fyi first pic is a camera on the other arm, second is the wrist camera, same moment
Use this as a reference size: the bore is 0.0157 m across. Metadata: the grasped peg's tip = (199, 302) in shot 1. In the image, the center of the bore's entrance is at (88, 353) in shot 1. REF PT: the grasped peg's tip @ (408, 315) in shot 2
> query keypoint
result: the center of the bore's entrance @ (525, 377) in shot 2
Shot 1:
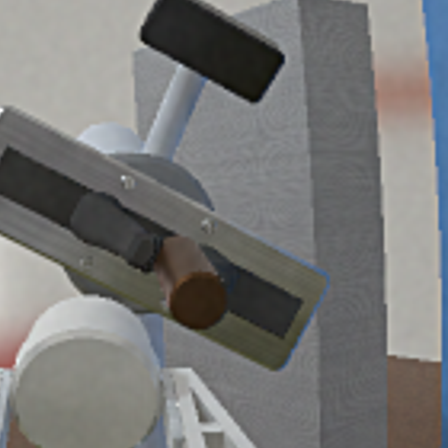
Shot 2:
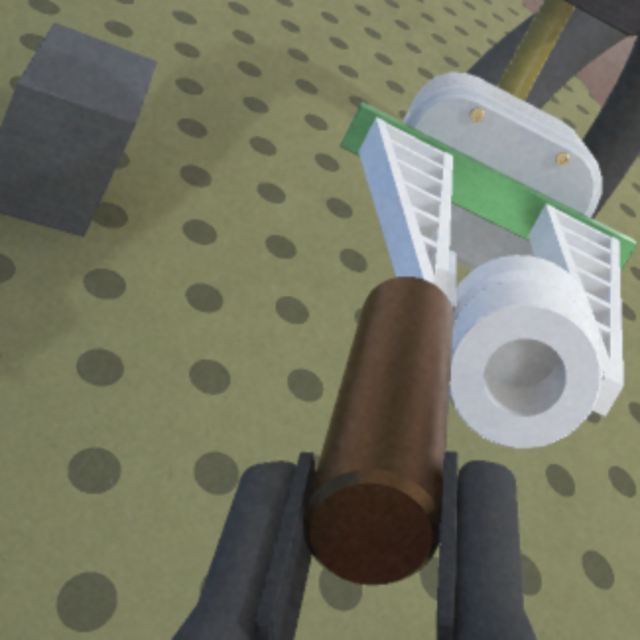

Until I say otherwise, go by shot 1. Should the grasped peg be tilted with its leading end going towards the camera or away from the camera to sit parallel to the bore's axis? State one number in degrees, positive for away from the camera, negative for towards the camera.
5
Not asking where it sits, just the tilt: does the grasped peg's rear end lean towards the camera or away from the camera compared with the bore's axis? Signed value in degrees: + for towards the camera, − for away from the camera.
-5
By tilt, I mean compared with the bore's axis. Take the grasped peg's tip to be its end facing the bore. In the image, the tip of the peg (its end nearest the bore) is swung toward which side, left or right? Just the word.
right
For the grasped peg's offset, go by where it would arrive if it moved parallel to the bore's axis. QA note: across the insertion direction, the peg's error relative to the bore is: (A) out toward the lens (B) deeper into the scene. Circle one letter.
A
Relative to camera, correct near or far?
Far
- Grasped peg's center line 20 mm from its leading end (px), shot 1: (189, 282)
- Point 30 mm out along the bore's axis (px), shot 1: (91, 306)
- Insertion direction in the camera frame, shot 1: [0.00, 0.30, -0.95]
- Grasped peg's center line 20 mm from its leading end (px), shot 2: (395, 387)
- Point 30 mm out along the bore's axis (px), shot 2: (537, 475)
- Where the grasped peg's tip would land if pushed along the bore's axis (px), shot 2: (414, 281)
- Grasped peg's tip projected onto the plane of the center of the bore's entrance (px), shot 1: (206, 326)
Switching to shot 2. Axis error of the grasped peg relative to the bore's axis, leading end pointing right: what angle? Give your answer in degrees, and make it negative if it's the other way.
0
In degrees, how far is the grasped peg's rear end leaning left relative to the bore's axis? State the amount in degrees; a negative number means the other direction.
0
